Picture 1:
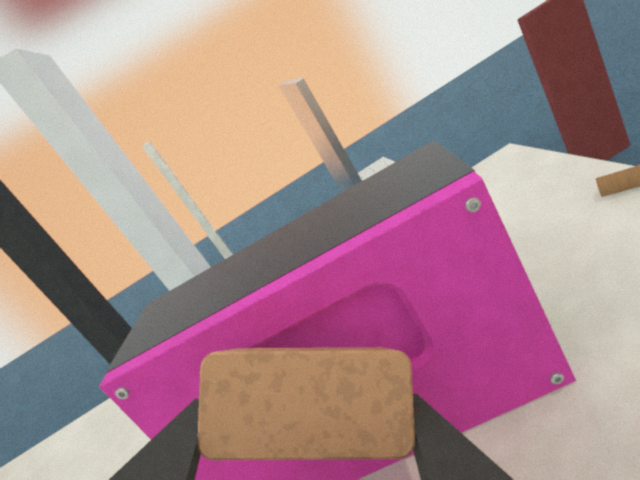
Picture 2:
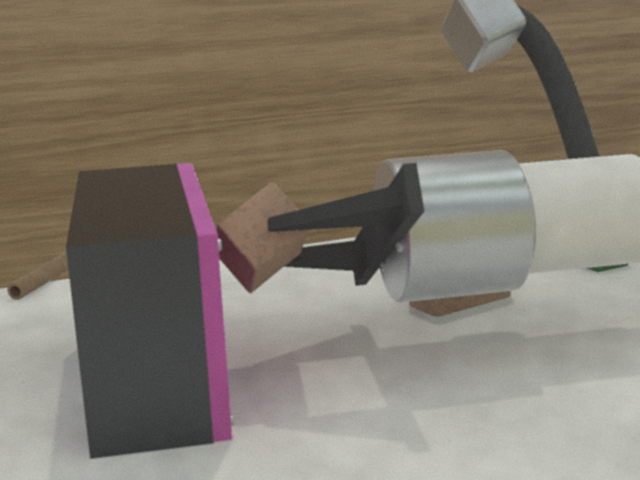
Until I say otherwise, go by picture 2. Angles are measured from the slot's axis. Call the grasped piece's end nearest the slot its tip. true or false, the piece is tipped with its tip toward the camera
true
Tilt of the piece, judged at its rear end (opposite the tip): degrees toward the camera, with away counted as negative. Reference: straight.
-7°
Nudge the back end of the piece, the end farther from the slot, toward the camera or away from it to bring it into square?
Toward the camera
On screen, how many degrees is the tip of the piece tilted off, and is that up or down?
33°, down
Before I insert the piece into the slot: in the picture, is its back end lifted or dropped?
Lifted
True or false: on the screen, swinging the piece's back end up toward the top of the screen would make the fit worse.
True
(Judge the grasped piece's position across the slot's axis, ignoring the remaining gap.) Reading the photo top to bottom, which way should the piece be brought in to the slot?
Toward the top
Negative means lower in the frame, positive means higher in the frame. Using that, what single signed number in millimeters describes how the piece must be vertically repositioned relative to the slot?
+1.1 mm
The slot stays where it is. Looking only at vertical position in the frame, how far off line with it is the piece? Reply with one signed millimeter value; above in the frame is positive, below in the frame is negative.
-1.1 mm
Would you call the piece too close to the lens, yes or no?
Yes
